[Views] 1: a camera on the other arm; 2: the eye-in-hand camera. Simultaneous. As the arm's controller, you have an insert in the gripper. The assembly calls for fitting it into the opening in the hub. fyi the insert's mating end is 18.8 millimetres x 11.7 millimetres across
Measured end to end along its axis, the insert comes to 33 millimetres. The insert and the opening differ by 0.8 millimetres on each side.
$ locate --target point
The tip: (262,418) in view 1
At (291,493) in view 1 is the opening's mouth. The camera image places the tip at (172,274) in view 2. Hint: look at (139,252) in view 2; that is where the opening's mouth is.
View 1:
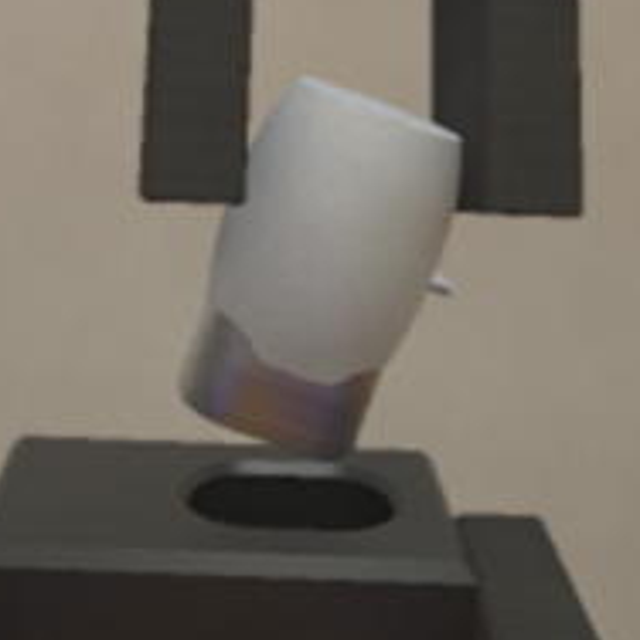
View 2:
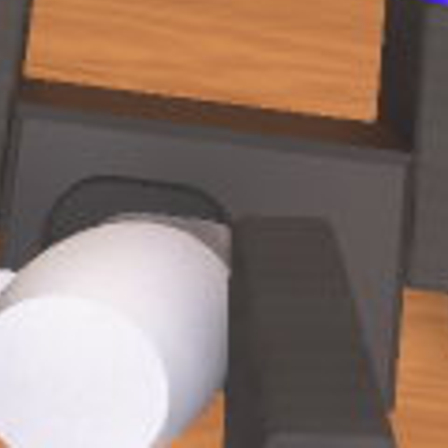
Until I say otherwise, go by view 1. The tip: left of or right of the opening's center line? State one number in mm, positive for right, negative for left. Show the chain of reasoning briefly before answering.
Tip at (262,418), opening at (291,493)
Gap along the axis ≈ 7.5 mm
Pushed straight in, it lands at (259,494)
Its miss has a component of 31.9 px left
Scale that way ≈ 10.17 px/mm
Offset = 31.9 / 10.17 = 3.1 mm
=> -3.1
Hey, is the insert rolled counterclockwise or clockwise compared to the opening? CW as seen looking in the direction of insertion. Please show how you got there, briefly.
Across its tip, its midline runs from (178,389) to (345,446)
Matched to the opening, that would run from (178,386) to (346,450)
So it's rolled about 6° counterclockwise
=> Counterclockwise
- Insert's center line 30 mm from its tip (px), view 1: (370,133)
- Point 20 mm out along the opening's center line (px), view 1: (298,290)
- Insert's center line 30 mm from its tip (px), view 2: (78,371)
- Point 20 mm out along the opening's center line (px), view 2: (146,320)
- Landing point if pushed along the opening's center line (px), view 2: (168,251)
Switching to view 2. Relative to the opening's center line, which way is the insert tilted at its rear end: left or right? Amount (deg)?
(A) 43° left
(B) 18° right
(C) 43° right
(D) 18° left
D
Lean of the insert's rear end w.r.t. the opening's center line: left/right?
Left
